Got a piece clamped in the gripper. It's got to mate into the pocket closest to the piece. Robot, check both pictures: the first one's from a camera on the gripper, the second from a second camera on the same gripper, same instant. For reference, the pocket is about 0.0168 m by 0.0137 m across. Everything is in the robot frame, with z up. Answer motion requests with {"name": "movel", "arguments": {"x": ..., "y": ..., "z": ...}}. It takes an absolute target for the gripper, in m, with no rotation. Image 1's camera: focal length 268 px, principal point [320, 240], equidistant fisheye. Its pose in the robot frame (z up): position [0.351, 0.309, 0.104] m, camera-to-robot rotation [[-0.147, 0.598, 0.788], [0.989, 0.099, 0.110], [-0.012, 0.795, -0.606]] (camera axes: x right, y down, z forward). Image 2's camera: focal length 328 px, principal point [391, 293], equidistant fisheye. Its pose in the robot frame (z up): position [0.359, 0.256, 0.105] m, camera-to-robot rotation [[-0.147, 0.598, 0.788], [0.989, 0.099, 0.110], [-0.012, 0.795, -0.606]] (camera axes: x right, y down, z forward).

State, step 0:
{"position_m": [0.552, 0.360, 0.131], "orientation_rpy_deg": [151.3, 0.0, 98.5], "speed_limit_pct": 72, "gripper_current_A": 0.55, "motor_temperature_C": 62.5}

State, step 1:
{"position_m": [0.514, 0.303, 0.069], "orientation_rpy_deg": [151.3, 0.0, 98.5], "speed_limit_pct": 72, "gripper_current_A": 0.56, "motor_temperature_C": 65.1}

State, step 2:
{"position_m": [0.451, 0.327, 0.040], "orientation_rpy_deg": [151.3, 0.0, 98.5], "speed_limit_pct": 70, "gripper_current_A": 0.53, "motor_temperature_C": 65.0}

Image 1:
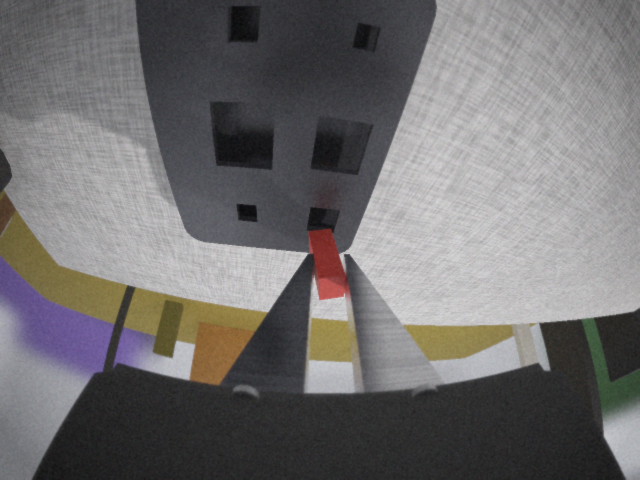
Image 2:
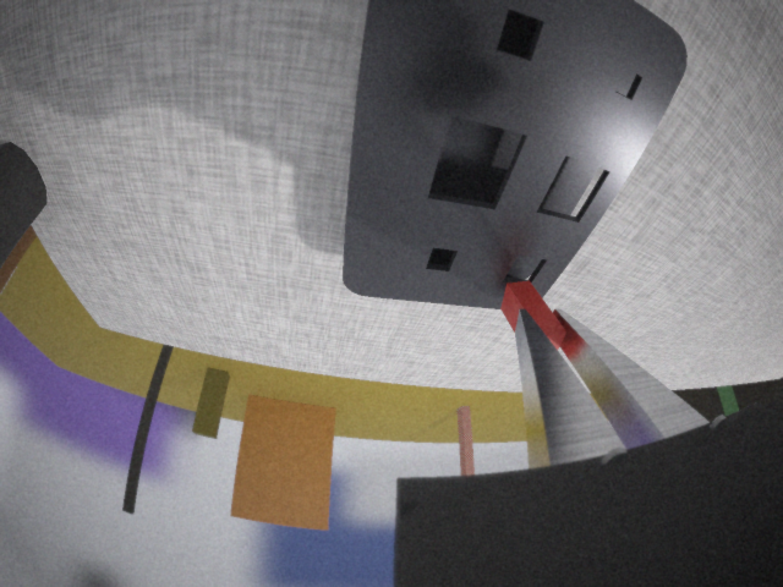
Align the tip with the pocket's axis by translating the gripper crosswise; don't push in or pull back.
{"name": "movel", "arguments": {"x": 0.439, "y": 0.327, "z": 0.040}}

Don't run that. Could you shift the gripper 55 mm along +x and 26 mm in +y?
{"name": "movel", "arguments": {"x": 0.506, "y": 0.353, "z": 0.040}}
